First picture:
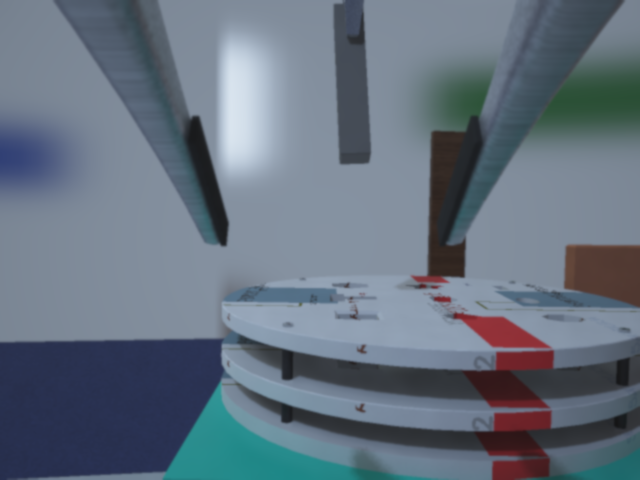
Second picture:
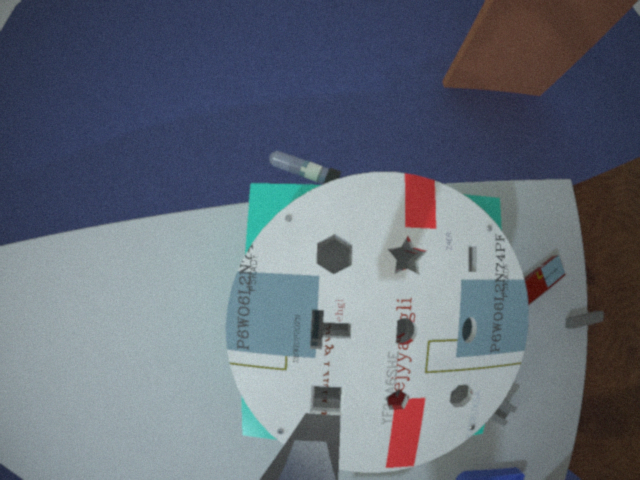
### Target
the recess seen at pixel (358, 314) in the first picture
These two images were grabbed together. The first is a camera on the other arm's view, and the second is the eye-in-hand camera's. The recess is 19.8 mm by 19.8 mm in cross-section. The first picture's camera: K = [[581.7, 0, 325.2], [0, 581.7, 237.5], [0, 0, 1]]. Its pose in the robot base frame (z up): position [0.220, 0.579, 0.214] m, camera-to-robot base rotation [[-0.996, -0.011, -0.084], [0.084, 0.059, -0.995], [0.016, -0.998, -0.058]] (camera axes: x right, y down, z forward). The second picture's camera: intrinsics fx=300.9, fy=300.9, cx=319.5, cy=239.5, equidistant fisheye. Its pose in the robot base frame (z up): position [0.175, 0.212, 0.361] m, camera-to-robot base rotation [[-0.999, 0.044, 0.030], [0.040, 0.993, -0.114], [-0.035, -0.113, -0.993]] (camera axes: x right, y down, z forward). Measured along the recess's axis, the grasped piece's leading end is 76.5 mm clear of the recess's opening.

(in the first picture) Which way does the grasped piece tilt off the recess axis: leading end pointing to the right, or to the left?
Right

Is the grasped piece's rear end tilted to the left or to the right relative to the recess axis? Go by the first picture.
Left

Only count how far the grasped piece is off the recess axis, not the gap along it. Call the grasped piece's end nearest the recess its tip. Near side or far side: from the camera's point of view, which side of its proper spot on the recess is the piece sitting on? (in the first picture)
Far side

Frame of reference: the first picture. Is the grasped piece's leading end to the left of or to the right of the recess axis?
Left

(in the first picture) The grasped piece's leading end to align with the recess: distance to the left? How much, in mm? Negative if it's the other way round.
-3.2

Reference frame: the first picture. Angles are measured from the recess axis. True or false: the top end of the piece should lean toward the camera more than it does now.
True

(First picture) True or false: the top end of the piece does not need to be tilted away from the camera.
True

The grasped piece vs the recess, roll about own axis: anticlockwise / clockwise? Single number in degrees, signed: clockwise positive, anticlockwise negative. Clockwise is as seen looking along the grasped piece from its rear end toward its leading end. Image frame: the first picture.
0

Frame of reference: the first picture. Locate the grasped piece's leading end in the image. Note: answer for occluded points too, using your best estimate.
(355, 159)

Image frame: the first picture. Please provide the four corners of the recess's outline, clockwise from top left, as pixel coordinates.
(337, 310), (377, 311), (380, 319), (338, 318)

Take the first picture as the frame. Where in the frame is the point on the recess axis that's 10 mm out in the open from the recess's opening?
(358, 294)

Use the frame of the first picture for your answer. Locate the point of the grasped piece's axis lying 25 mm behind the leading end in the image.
(352, 113)

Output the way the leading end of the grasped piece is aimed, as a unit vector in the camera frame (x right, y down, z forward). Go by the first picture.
[0.04, 0.98, -0.21]

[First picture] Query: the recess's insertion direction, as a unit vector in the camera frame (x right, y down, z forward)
[-0.02, 1.00, 0.06]

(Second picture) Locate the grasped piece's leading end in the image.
(322, 430)

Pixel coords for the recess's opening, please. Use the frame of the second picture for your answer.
(327, 400)

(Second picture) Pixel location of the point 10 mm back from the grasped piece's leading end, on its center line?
(320, 435)

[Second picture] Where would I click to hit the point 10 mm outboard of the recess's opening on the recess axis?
(327, 405)

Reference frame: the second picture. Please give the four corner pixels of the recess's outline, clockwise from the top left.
(313, 386), (342, 388), (340, 412), (312, 411)

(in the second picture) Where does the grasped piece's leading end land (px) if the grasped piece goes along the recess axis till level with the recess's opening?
(325, 376)

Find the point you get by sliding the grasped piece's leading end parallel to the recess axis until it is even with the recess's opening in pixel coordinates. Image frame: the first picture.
(352, 308)
